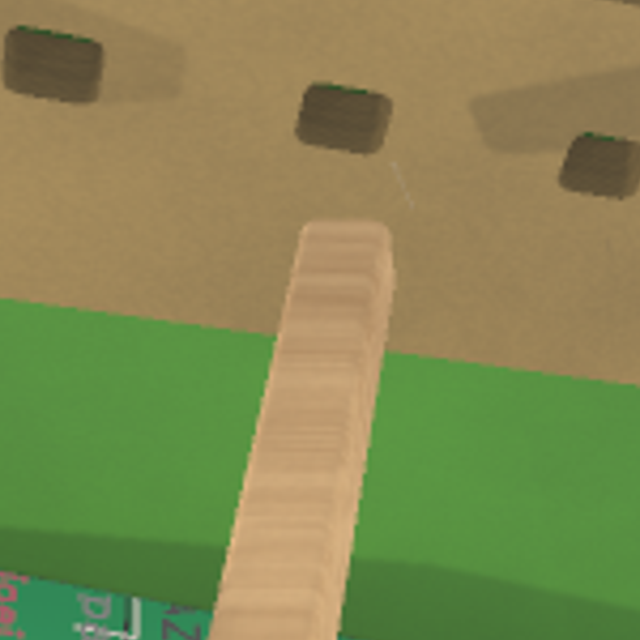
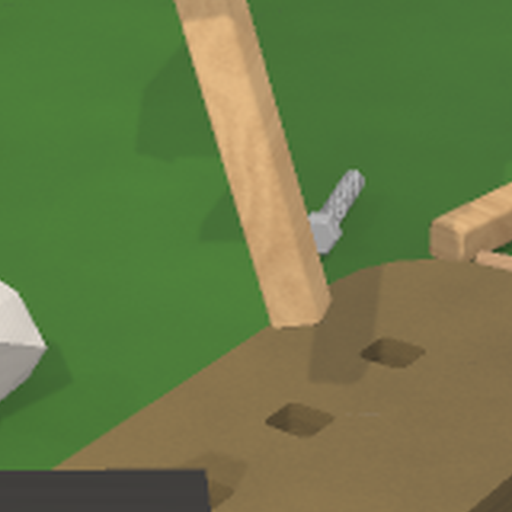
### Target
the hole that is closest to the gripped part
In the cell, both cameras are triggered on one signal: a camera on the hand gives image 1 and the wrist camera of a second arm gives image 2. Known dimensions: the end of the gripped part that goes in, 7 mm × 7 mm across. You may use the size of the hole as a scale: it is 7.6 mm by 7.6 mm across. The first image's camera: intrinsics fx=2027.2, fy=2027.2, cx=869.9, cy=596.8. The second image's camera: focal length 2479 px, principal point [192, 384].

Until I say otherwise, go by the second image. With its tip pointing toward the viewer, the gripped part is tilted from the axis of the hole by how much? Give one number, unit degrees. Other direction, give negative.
-1
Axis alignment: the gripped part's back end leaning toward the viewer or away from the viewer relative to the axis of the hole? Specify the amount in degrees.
Toward, 1 deg
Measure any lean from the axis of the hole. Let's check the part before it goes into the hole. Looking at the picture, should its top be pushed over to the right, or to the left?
Right
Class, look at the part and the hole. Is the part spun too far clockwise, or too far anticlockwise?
anticlockwise
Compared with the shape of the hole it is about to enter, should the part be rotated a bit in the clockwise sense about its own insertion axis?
Yes
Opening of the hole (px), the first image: [344, 119]
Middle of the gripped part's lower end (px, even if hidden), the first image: [349, 253]
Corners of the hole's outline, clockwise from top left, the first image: [307, 79], [397, 96], [378, 157], [291, 142]
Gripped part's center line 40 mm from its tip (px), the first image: [286, 578]
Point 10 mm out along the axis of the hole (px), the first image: [346, 204]
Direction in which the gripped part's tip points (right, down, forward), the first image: [-0.08, -0.68, 0.73]
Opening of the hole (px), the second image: [299, 419]
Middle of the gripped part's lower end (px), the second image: [302, 315]
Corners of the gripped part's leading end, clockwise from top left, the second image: [286, 305], [330, 301], [318, 325], [274, 329]
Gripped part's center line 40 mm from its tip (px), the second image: [221, 37]
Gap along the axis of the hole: 15.6 mm
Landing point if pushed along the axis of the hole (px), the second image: [299, 419]
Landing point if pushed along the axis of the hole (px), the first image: [346, 118]
